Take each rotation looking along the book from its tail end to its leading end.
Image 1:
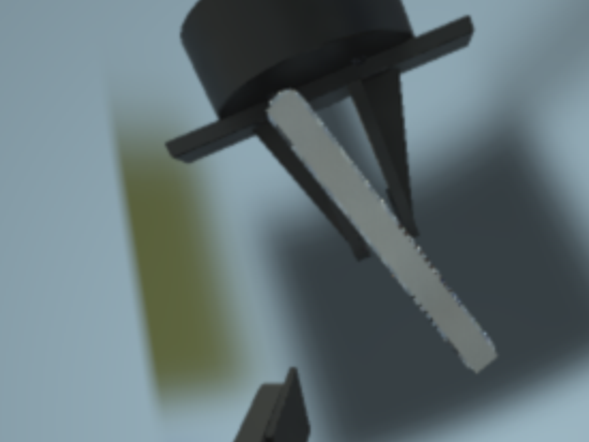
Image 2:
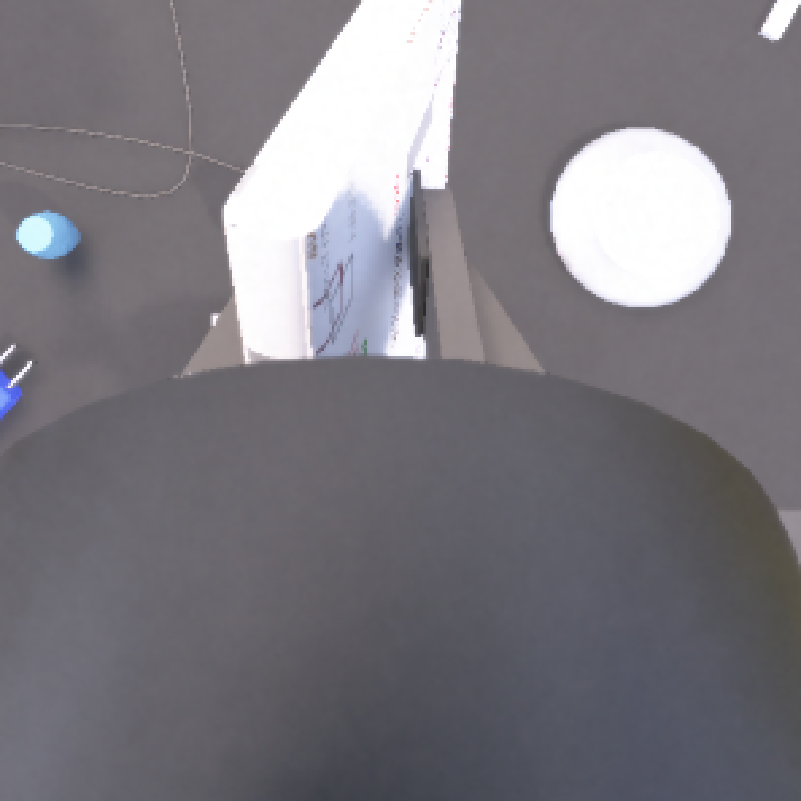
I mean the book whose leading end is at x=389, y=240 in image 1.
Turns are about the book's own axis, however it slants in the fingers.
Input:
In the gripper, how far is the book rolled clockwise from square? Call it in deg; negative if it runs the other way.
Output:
+16
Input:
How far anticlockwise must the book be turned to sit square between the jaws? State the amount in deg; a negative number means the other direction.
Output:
+16
